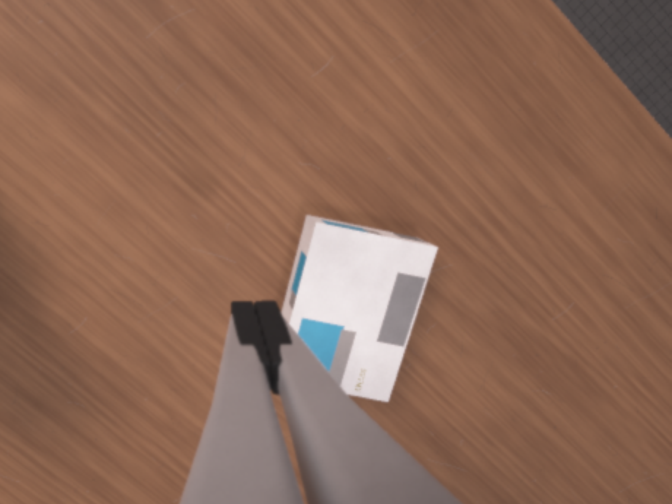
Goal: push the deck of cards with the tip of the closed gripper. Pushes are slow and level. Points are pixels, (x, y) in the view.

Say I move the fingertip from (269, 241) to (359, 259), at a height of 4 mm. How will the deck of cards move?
It slides, and turns clockwise by about 35° (seen from above).
